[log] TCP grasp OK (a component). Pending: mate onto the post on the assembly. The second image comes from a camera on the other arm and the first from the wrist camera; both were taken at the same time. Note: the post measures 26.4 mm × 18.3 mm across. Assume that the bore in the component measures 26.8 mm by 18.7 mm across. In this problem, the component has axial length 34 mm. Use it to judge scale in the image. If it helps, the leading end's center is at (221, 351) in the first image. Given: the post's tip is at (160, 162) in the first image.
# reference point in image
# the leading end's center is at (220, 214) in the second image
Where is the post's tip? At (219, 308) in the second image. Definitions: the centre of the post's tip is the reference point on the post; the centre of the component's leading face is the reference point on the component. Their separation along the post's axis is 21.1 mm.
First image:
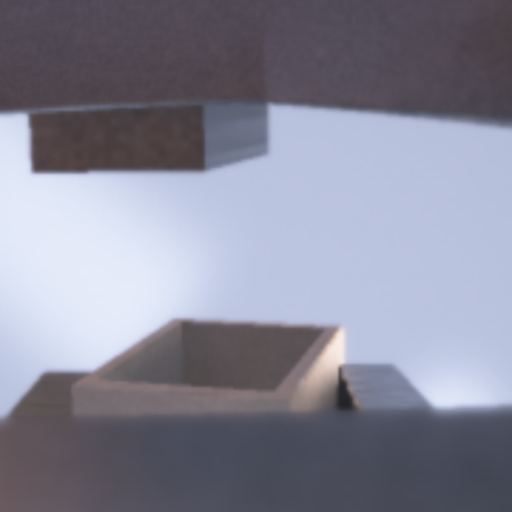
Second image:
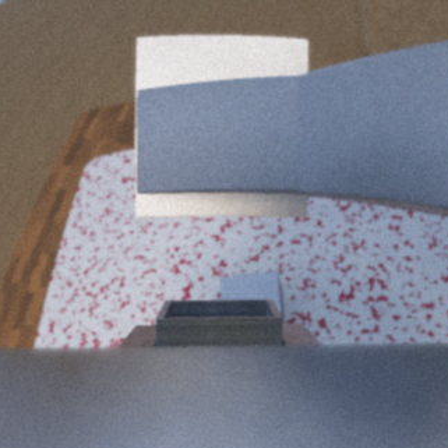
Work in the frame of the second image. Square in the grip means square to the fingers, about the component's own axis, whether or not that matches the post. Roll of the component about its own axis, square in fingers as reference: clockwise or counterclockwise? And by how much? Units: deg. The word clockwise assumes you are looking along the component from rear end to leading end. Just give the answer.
17° counterclockwise

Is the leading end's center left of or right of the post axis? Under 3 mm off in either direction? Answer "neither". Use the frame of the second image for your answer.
neither

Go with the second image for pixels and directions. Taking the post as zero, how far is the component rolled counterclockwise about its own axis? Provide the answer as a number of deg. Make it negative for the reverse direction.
1

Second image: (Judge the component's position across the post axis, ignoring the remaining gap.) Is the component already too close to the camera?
Yes
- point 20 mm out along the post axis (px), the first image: (166, 337)
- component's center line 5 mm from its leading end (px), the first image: (222, 394)
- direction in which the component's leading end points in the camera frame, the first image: [-0.01, -0.96, -0.27]
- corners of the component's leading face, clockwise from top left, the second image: (136, 217), (152, 213), (286, 214), (307, 218)
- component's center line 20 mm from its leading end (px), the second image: (221, 117)
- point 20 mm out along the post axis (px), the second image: (218, 219)
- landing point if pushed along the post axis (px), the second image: (221, 315)
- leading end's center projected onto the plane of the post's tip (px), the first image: (217, 162)
